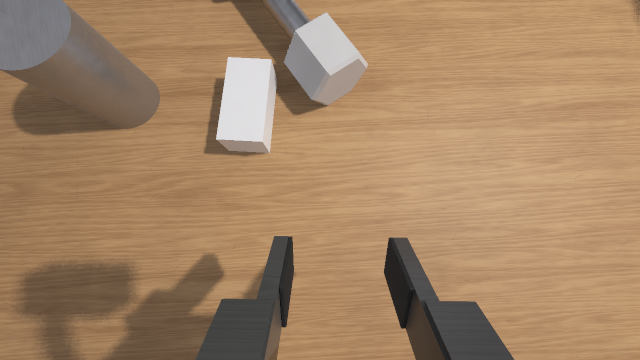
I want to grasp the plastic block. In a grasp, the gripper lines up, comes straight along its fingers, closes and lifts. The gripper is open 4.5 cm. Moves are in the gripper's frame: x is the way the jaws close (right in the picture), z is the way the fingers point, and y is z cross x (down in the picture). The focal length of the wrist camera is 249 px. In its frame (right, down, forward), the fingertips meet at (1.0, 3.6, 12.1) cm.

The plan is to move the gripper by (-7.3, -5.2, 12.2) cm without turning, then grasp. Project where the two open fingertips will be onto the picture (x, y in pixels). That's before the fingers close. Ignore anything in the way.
(219, 107) and (272, 108)

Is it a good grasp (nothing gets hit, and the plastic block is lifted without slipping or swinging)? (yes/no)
yes
